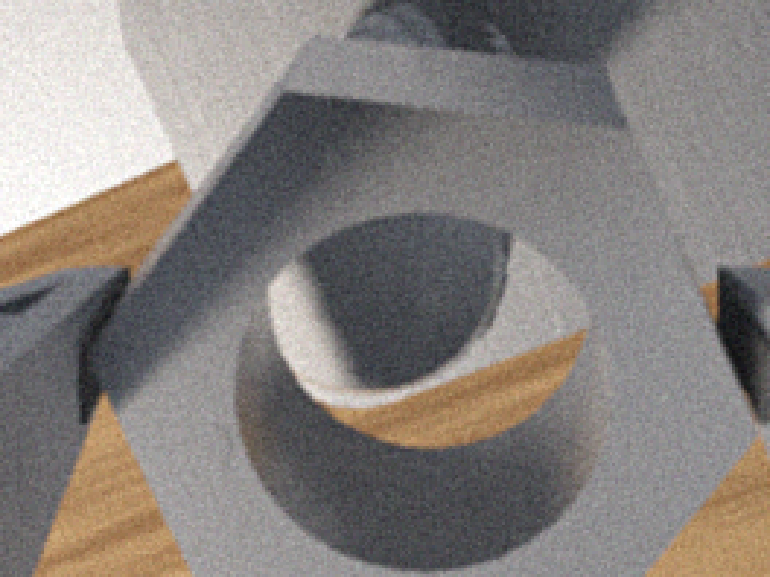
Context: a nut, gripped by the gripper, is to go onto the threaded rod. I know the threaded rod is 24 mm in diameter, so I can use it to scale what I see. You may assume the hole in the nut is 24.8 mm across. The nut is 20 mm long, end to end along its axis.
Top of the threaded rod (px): (360, 264)
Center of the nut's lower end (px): (430, 294)
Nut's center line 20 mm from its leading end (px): (422, 392)
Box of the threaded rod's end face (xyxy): [228, 133, 494, 390]
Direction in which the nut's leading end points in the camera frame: [0.03, -0.15, 0.99]
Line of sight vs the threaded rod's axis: 20 deg
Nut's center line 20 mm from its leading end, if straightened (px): (402, 398)
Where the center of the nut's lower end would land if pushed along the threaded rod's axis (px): (437, 265)

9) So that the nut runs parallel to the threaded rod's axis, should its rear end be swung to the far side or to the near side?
Far side

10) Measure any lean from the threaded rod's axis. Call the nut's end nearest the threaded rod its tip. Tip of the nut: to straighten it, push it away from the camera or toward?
Toward

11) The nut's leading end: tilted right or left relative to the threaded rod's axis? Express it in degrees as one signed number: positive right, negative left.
-3

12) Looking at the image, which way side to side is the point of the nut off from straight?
Left

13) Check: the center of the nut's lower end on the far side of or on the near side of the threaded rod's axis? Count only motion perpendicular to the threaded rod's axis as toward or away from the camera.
Near side

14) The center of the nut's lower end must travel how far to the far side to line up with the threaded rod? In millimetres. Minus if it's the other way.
2.0
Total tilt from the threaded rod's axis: 4 deg
